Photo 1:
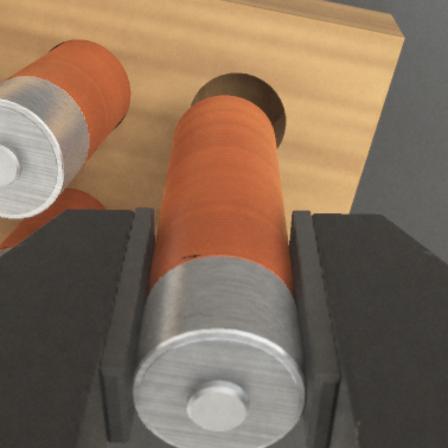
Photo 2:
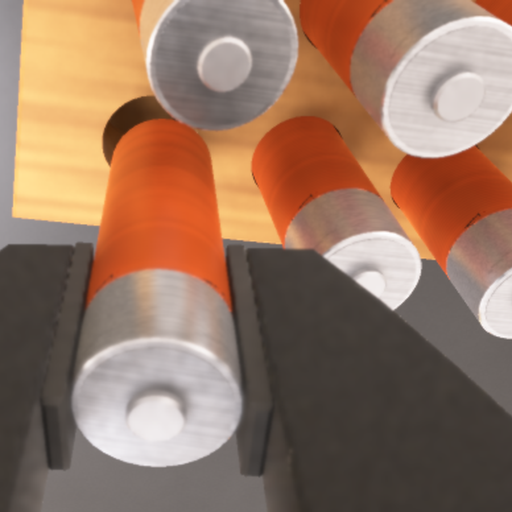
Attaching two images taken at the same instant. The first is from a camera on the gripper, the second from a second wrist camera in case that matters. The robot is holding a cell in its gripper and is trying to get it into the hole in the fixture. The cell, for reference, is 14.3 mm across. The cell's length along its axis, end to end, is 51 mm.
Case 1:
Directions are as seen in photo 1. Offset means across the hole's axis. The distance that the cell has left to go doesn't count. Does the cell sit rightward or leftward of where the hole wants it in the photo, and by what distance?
Leftward, 1 mm
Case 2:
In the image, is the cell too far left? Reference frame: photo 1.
Yes
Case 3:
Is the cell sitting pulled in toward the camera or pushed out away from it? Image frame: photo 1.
Pushed out away from the camera, 1 mm.
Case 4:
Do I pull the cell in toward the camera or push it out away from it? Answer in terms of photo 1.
Pull it in toward the camera, 1 mm.
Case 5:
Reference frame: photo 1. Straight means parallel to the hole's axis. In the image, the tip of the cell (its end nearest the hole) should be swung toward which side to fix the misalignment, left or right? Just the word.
right
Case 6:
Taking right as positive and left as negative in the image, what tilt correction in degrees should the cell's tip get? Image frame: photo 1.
7.4°
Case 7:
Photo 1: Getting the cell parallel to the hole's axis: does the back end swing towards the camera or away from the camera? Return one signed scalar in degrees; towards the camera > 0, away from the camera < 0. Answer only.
3.3
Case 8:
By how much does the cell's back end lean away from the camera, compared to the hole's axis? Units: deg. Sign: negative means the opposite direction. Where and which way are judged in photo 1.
3.3
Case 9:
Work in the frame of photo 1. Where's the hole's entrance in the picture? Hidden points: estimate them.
(236, 122)
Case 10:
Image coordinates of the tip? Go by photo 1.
(224, 143)
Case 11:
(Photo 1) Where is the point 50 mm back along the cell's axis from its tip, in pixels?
(218, 400)
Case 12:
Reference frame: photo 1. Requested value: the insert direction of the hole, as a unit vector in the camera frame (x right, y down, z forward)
[0.16, -0.50, 0.85]
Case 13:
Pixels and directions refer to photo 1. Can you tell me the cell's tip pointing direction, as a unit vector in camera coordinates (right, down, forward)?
[0.05, -0.58, 0.81]
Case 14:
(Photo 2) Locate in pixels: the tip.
(161, 167)
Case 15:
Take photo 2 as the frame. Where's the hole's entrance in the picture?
(150, 142)
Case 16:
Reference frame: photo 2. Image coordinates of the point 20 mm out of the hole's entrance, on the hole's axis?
(162, 211)
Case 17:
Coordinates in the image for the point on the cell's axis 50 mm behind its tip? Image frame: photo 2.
(156, 410)
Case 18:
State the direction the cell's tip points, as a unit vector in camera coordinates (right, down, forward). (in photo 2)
[0.05, -0.58, 0.81]
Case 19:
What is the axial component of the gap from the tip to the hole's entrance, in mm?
9 mm
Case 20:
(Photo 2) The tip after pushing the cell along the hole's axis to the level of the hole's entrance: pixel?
(155, 139)
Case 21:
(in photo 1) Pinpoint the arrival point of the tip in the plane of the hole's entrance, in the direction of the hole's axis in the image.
(230, 125)
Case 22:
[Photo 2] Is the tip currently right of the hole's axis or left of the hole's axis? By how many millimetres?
right, 1 mm
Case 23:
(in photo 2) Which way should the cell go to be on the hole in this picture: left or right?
left
